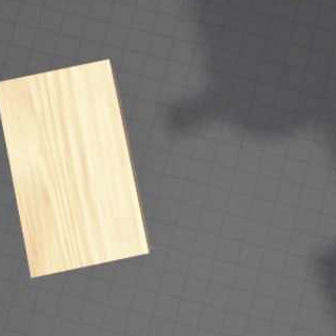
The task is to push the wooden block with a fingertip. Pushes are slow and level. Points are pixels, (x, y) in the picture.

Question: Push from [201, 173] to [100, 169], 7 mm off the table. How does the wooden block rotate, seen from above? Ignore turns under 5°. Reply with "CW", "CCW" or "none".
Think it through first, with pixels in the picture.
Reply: In the picture, it goes mostly left.
The center of mass is at [76, 169].
The push's line passes through the center of mass.
Pushing left, through the center of mass, slides it with almost no turn.
Answer: none
